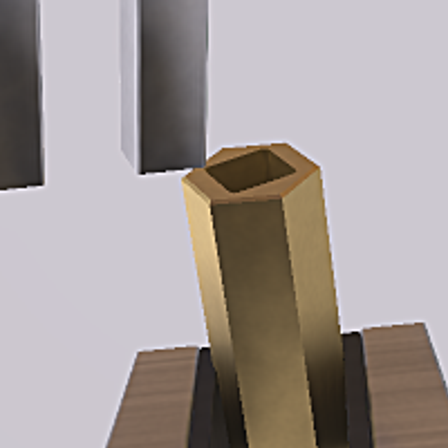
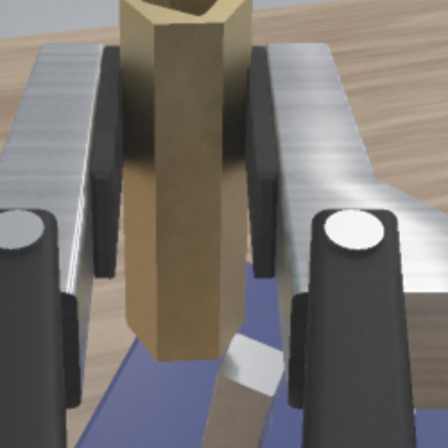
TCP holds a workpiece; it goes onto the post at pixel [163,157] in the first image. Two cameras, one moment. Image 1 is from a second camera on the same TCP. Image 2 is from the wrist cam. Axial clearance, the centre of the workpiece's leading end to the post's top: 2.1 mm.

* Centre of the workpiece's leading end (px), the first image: (249, 170)
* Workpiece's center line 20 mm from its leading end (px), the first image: (276, 352)
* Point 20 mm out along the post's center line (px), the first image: (162, 351)
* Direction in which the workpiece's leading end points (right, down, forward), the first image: [-0.12, -0.92, -0.38]
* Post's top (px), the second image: (253, 364)
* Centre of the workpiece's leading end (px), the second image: (185, 323)
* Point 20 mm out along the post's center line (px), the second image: (288, 221)
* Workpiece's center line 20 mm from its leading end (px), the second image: (185, 171)
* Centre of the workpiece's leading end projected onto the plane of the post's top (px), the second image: (182, 337)
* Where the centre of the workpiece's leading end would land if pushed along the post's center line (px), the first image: (250, 149)

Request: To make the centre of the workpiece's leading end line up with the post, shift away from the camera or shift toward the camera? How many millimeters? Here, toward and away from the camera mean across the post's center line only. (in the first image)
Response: 2.1 mm toward

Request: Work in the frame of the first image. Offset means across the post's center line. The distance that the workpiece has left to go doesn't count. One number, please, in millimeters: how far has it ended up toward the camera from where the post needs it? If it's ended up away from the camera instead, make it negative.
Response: -2.1 mm

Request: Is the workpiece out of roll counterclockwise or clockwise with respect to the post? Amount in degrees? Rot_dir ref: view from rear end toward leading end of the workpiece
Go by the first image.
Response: 6.6° clockwise

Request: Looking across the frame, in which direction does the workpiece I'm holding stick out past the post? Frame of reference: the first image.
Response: To the right.

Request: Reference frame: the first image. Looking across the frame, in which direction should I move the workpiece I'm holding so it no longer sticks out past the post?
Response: To the left.

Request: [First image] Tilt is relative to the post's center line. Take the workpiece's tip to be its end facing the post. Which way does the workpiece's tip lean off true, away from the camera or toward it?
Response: Toward

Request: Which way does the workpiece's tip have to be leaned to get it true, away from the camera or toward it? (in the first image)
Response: Away

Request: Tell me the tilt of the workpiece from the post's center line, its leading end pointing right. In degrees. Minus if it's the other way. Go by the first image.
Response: -9.1

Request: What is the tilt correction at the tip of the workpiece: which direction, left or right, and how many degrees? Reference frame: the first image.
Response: Right, 9.1°

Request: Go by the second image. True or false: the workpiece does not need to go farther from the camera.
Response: True
